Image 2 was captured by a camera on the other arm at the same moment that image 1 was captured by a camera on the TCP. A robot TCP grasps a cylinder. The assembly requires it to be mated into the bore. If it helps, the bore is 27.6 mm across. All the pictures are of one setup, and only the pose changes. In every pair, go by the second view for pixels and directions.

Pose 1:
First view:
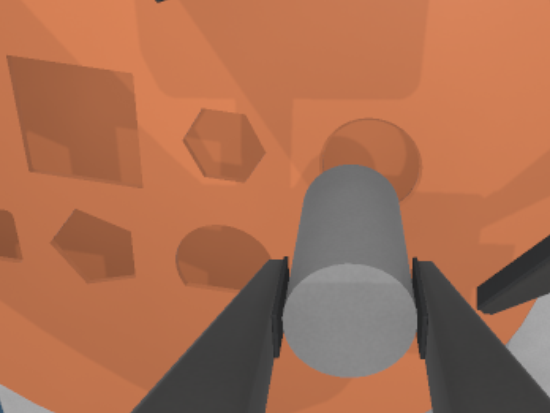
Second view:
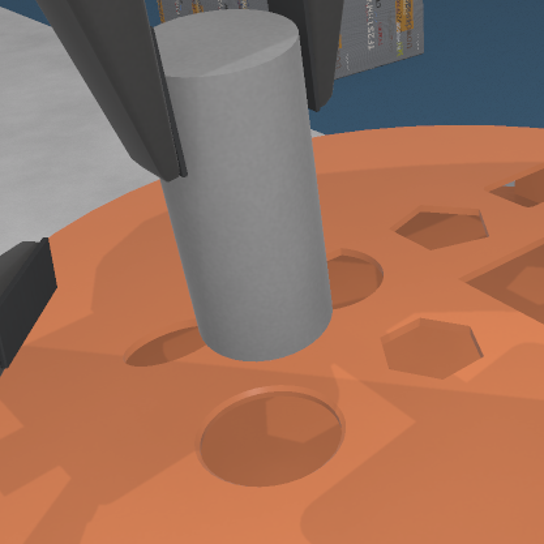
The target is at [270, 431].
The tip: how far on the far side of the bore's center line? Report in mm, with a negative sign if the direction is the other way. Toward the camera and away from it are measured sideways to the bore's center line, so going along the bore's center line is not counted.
1.4

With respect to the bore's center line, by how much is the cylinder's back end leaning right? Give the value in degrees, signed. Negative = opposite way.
-2

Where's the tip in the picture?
[265, 314]

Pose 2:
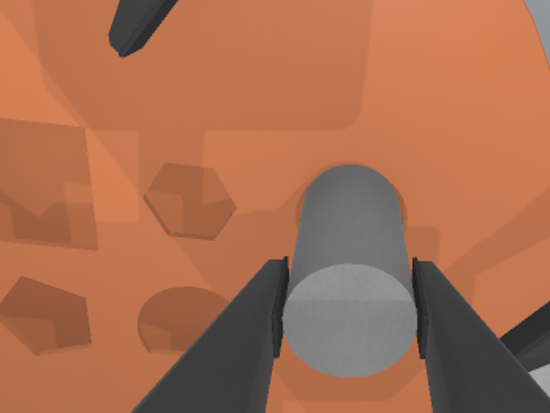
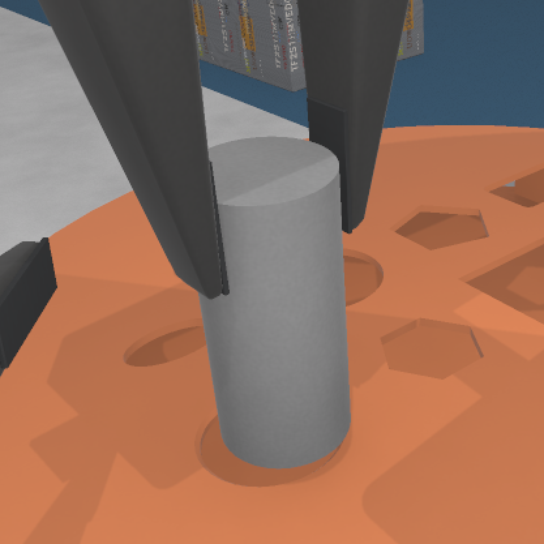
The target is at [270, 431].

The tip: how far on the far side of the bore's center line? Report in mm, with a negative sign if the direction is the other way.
-4.7

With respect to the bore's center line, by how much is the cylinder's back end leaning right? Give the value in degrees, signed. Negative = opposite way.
1

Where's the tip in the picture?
[285, 420]

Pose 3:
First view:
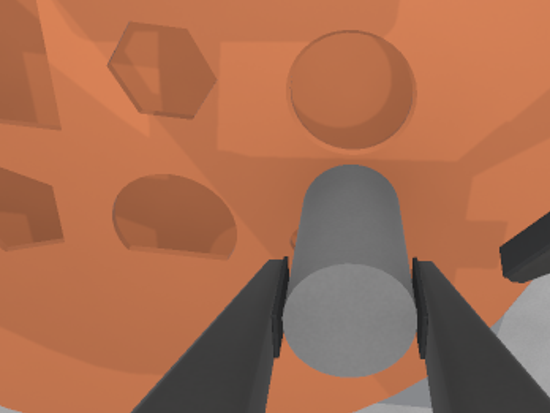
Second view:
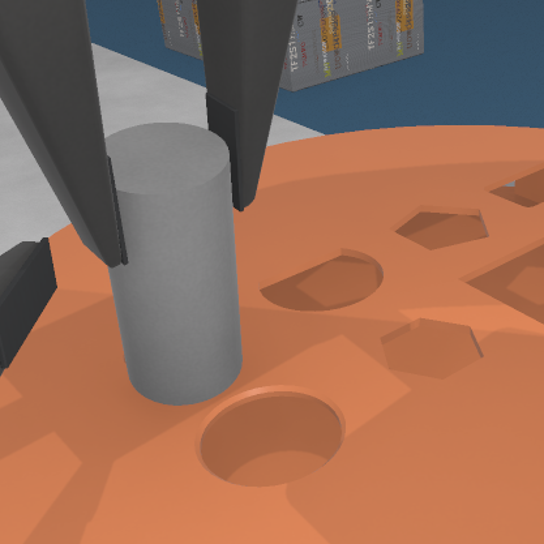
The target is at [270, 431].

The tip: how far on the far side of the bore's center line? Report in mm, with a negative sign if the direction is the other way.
25.2

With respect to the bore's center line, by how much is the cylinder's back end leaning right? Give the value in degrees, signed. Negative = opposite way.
4

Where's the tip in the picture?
[185, 362]

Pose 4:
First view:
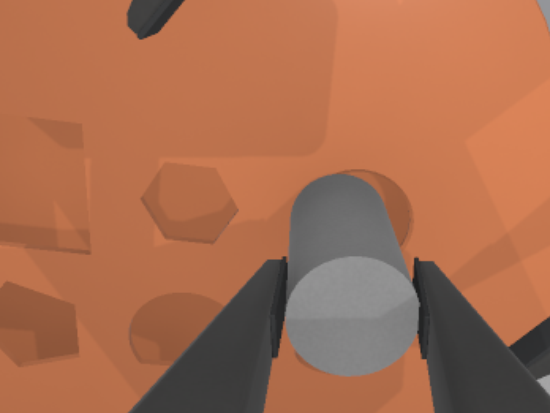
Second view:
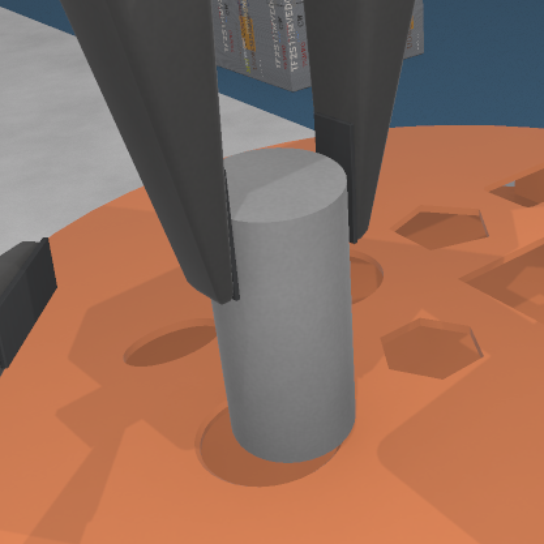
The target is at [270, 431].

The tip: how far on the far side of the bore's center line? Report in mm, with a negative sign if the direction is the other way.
1.1

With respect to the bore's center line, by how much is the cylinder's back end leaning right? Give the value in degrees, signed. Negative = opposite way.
1

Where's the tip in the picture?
[293, 415]

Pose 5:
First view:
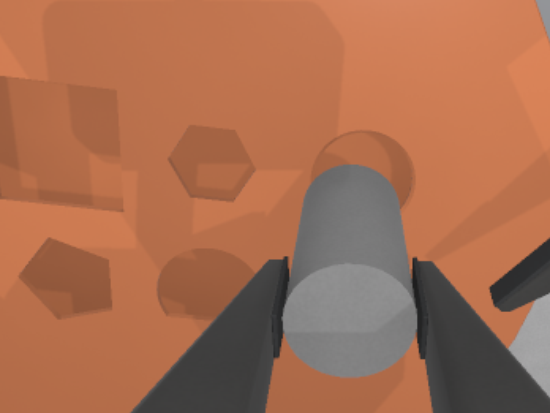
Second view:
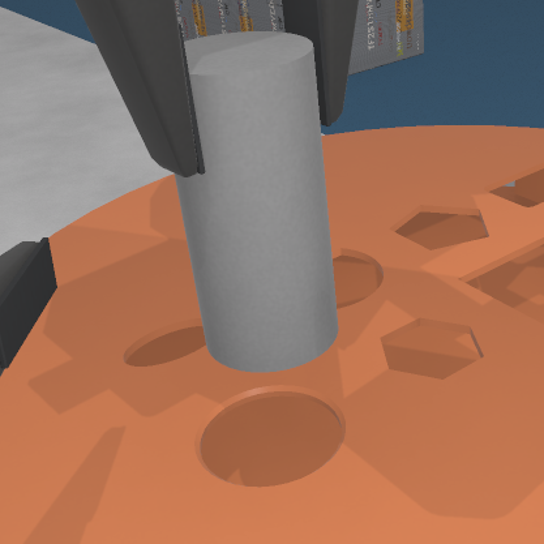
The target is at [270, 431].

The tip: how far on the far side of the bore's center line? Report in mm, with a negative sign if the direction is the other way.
1.5

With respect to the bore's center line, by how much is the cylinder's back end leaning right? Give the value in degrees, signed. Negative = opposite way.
0

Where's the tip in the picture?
[272, 332]

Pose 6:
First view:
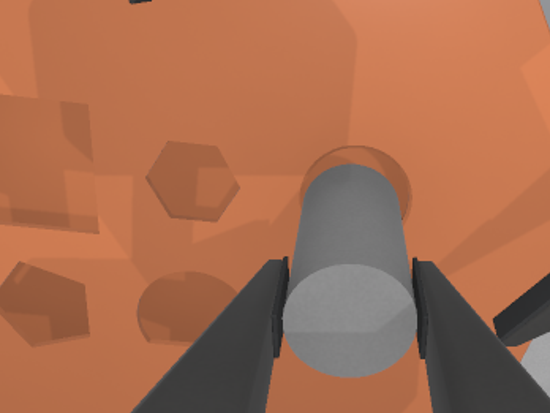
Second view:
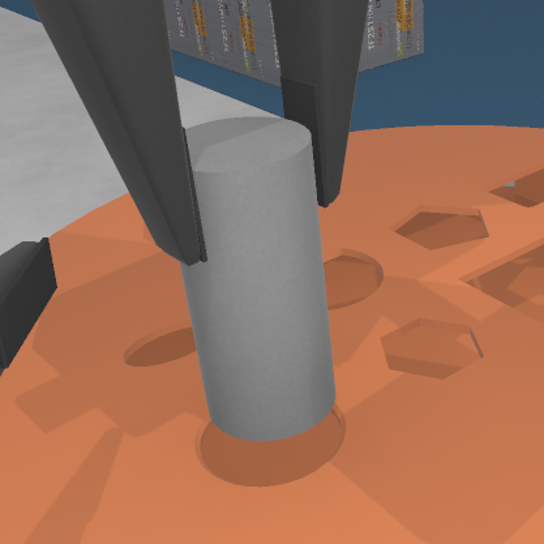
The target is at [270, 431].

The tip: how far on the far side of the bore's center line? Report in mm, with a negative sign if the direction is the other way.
0.4

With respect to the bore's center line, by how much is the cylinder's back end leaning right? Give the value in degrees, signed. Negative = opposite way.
0

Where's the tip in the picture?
[272, 398]
